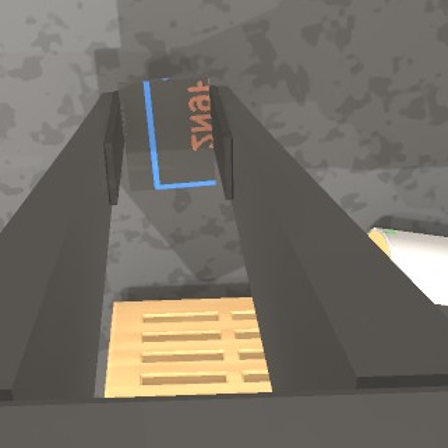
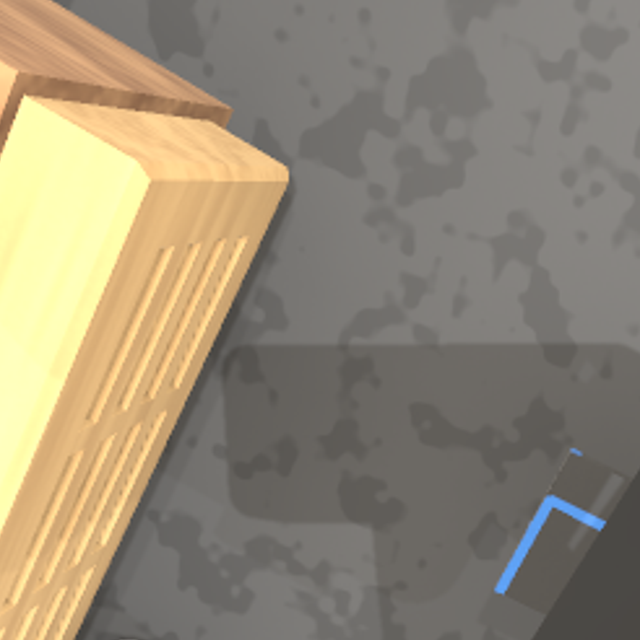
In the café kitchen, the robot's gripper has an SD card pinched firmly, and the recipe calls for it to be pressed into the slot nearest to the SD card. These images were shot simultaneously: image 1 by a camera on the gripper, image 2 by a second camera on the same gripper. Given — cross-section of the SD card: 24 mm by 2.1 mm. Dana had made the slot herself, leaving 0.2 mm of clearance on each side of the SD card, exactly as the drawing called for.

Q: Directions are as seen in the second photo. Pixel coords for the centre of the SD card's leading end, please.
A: x=532, y=520
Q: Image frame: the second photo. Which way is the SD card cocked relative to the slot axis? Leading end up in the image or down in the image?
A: down
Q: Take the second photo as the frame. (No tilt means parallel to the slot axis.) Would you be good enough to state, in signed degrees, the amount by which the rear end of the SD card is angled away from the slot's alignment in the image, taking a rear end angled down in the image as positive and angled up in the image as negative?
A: -3°
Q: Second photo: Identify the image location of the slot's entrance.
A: x=182, y=322
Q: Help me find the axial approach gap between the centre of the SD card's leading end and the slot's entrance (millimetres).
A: 54.7 mm
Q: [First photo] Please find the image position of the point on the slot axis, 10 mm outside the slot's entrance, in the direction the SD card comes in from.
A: x=180, y=311
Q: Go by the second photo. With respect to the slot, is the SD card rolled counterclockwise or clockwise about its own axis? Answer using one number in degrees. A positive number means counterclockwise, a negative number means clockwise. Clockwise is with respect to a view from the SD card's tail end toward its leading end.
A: 0
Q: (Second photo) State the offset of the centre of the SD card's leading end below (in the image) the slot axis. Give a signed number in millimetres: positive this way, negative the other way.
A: -0.1
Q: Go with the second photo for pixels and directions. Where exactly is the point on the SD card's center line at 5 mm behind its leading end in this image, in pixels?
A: x=563, y=535
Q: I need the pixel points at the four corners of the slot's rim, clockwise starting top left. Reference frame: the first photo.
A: x=143, y=334, x=219, y=331, x=220, y=338, x=143, y=340
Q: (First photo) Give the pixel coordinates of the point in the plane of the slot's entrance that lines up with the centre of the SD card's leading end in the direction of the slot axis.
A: x=181, y=335
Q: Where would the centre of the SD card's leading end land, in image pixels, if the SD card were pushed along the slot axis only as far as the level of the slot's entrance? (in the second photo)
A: x=183, y=322
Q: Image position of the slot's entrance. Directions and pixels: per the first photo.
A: x=181, y=336
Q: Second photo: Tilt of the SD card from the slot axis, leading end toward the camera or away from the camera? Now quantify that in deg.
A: toward, 2°
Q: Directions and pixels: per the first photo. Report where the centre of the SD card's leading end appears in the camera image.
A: x=172, y=186
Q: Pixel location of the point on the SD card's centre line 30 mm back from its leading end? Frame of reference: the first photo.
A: x=163, y=86
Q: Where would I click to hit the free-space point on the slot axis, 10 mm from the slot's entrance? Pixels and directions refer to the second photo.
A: x=248, y=360
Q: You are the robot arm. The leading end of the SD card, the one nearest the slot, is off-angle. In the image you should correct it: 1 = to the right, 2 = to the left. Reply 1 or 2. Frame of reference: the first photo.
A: 2
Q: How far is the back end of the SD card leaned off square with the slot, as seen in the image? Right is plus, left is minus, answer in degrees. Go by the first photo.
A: -2°
